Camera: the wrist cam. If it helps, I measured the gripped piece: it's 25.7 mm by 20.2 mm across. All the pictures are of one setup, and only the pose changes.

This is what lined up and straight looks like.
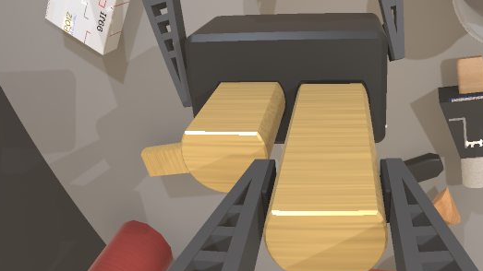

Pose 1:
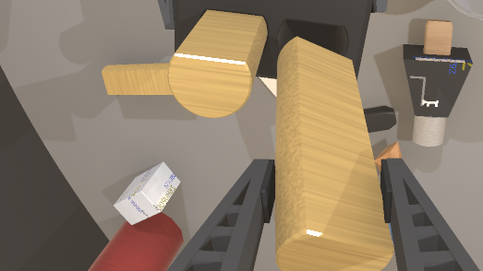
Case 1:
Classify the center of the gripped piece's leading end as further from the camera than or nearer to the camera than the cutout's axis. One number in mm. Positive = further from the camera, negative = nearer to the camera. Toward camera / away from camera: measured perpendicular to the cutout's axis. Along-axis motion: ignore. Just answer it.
+1.6
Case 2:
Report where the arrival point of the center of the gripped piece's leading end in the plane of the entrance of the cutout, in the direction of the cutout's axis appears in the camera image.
(315, 46)

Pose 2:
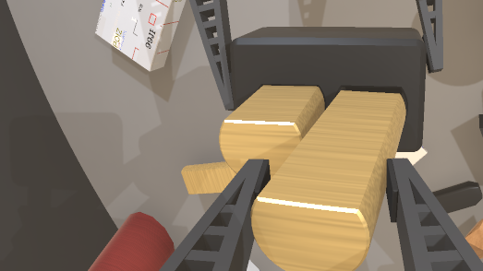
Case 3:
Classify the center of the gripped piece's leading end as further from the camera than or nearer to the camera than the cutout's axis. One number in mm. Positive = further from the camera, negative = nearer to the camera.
0.0
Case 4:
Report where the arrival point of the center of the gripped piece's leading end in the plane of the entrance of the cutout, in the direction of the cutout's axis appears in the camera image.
(370, 107)

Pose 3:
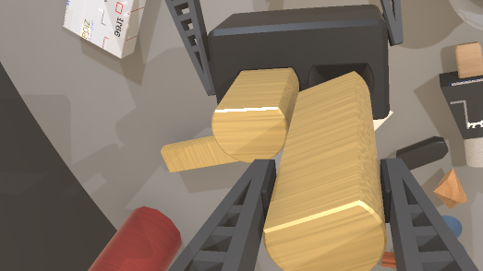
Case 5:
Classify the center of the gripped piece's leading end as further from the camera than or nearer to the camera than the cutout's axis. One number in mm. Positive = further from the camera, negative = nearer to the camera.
-1.9
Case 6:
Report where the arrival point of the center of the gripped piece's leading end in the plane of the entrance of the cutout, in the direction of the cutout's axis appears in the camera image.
(334, 78)

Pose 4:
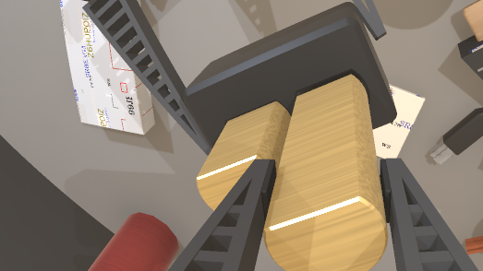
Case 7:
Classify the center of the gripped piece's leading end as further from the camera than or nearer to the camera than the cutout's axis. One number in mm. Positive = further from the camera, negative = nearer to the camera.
0.0
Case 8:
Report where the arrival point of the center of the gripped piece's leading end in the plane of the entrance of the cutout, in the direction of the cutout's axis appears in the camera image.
(332, 99)

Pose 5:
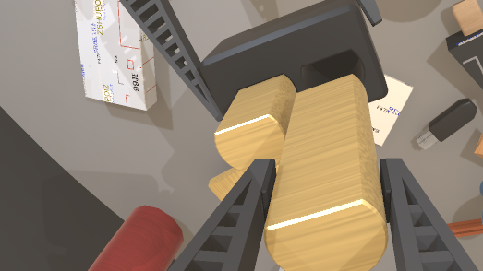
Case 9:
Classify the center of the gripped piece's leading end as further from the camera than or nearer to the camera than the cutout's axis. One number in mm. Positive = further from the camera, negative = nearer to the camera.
0.0
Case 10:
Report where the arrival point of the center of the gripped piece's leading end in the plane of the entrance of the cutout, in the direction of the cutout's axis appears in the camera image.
(332, 75)

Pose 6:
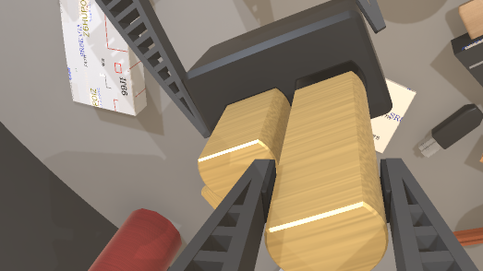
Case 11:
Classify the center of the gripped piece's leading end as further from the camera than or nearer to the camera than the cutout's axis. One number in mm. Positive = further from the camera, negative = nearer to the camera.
+0.1
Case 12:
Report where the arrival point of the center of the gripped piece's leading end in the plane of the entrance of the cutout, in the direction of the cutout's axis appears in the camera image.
(330, 89)

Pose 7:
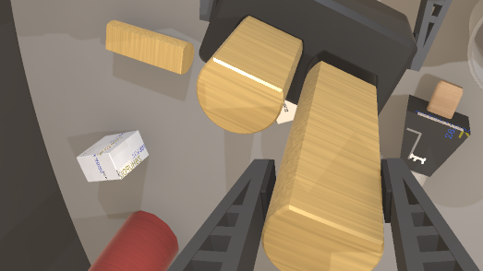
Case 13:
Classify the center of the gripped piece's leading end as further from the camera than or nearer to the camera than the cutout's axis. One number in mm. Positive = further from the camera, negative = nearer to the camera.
+0.1
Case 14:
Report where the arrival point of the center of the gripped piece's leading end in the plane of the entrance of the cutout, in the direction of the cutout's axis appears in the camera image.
(340, 81)
